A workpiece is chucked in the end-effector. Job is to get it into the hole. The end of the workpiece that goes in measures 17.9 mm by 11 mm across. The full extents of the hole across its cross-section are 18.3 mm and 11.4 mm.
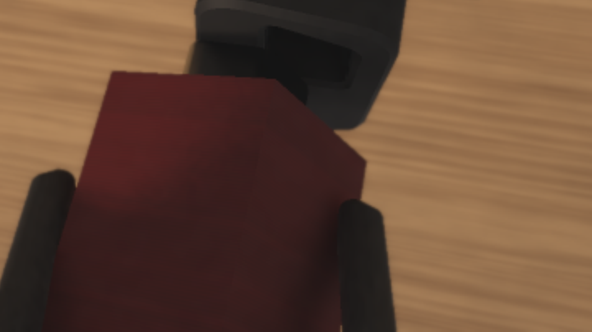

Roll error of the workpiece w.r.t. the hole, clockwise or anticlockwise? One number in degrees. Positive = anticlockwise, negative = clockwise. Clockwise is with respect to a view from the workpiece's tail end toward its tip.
28.9

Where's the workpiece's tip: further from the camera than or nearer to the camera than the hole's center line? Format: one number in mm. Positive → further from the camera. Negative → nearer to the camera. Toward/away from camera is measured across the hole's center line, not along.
5.8

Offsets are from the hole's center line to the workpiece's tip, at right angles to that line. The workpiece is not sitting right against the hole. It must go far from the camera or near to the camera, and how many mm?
Near to the camera, by 5.8 mm.

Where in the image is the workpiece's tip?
(255, 66)

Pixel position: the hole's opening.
(305, 62)

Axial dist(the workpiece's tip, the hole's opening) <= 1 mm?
Yes

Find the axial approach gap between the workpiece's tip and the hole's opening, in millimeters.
0.2

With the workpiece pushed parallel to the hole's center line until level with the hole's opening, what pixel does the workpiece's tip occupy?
(255, 65)

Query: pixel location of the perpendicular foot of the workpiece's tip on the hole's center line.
(305, 63)

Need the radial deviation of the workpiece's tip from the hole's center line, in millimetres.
8.5
